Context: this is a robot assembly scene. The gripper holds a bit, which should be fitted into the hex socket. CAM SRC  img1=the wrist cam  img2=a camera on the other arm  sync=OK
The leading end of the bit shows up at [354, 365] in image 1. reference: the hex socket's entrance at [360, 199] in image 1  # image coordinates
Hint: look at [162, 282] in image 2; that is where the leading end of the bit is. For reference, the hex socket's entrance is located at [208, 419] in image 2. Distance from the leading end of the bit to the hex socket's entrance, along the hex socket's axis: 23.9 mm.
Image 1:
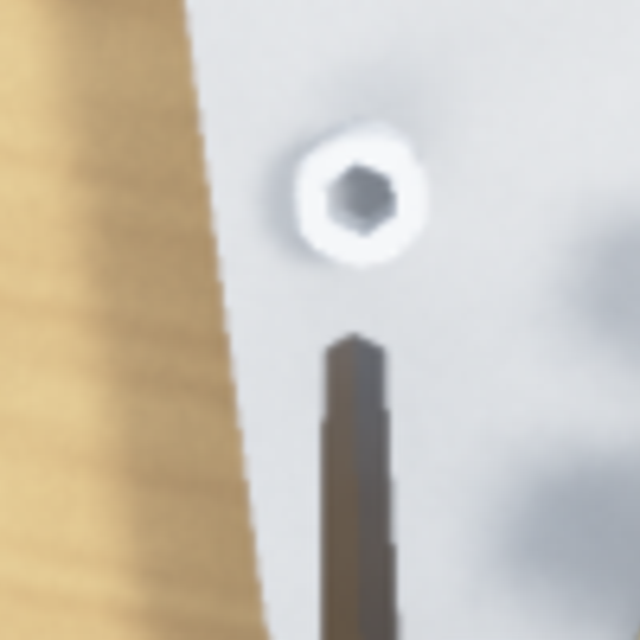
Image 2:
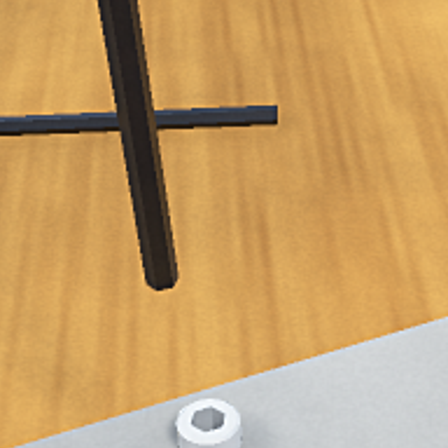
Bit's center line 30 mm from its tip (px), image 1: [357, 558]
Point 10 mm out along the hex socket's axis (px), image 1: [360, 238]
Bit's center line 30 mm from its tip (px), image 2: [127, 64]
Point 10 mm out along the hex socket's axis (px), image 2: [202, 363]
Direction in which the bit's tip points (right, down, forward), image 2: [0.11, 0.78, 0.62]
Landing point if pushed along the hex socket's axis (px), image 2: [179, 423]
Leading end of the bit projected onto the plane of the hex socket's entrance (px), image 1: [355, 260]
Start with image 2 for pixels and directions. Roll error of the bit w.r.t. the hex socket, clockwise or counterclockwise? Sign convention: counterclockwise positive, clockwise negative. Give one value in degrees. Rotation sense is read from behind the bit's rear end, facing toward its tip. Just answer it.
-7
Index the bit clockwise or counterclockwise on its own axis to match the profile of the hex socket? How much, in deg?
Counterclockwise, 7 degrees
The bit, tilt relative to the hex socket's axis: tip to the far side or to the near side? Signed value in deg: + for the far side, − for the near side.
+1
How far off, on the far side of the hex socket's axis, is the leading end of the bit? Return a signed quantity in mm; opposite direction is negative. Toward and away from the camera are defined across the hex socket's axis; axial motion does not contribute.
-0.2
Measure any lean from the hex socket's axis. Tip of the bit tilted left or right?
Right
